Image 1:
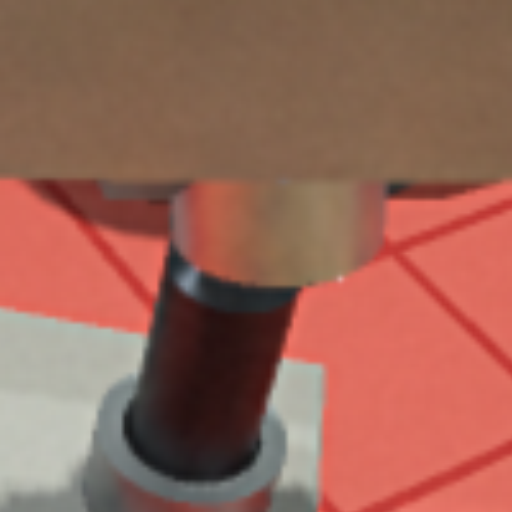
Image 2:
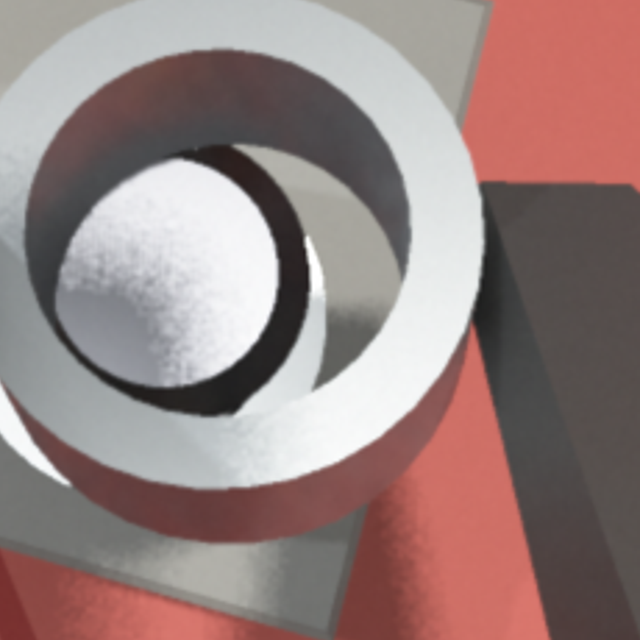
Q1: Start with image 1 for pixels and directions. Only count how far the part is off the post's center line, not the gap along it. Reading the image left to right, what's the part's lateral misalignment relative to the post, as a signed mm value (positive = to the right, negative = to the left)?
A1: +4 mm
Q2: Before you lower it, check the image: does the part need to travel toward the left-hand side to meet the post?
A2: Yes
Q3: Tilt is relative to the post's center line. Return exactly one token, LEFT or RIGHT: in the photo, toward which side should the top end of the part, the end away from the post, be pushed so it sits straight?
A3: RIGHT
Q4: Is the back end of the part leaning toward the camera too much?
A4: No
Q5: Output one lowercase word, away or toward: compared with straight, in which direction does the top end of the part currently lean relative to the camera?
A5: away
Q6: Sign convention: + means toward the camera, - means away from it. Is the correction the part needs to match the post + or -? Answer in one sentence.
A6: The correction is -.
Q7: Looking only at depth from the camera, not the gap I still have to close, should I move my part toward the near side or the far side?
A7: Toward the far side.
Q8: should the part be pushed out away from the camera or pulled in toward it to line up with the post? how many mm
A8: pushed out away from the camera, 1 mm
